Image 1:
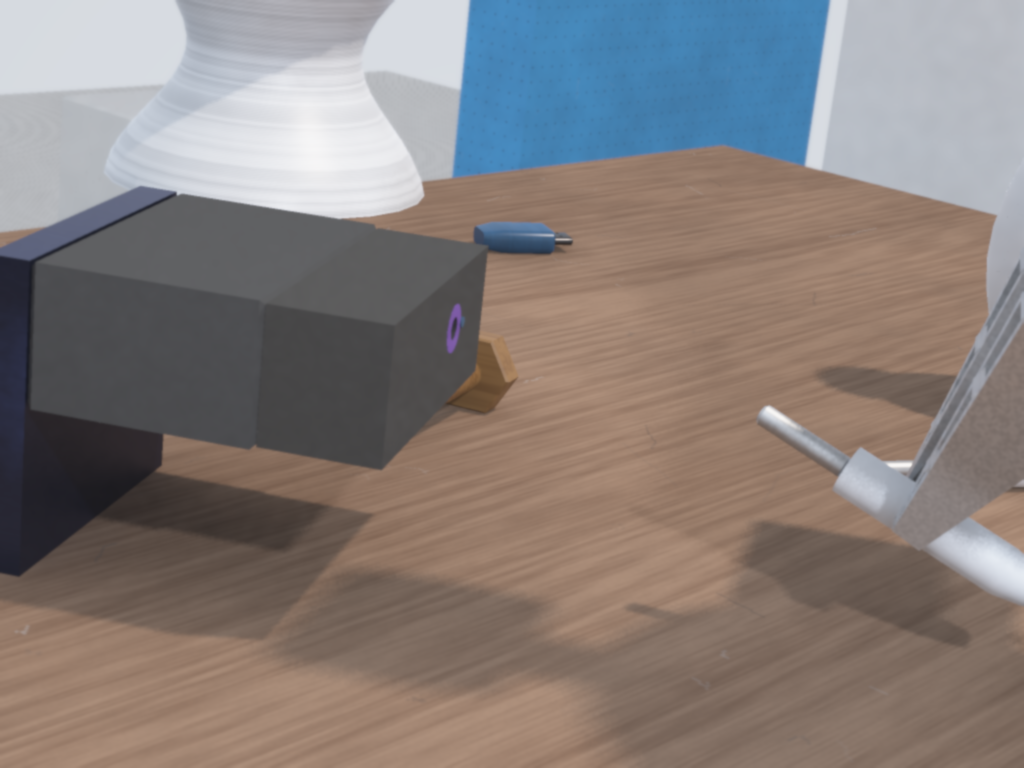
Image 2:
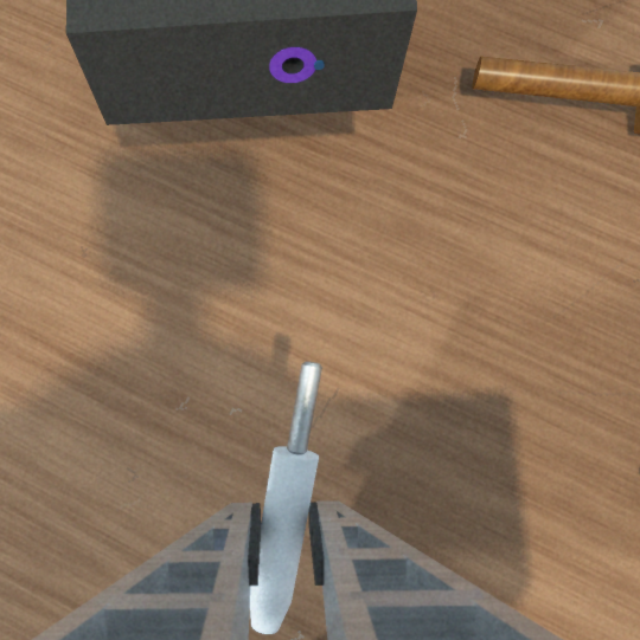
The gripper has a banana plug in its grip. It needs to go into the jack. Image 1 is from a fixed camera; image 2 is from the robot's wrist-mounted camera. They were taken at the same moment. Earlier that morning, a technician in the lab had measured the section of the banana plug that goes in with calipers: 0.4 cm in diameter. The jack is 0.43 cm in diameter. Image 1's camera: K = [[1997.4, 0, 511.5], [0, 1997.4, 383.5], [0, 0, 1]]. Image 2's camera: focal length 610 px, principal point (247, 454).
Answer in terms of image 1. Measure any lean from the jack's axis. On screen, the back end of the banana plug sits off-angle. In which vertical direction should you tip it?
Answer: Up
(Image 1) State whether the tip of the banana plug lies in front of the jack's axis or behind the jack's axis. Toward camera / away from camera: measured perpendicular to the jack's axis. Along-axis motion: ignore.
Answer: behind
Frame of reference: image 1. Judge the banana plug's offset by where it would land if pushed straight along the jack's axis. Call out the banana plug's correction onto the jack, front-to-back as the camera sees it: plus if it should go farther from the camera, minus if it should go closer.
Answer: -4.1 mm
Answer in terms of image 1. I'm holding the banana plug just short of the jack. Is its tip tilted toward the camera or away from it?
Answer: Away from the camera.
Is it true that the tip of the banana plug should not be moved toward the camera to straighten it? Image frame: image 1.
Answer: No
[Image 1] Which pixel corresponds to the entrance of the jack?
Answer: (453, 328)
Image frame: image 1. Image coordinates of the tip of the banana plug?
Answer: (760, 413)
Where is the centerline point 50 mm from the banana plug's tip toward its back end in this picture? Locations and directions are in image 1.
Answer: (1005, 572)
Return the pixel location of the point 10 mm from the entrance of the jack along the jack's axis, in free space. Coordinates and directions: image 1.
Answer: (507, 337)
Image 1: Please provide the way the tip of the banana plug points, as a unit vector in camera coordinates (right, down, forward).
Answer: [-0.80, -0.54, 0.25]
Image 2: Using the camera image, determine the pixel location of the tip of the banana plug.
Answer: (312, 362)
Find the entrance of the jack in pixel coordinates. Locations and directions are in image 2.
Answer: (293, 65)
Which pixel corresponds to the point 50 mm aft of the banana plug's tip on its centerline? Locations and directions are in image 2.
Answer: (270, 597)
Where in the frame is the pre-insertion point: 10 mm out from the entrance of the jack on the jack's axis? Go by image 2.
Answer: (294, 114)
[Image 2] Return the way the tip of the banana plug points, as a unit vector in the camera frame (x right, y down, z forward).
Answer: [0.15, -0.96, -0.25]
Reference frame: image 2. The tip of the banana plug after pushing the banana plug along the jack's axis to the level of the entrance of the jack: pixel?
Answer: (303, 89)
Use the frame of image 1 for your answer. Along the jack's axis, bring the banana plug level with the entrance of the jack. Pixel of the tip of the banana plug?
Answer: (453, 359)
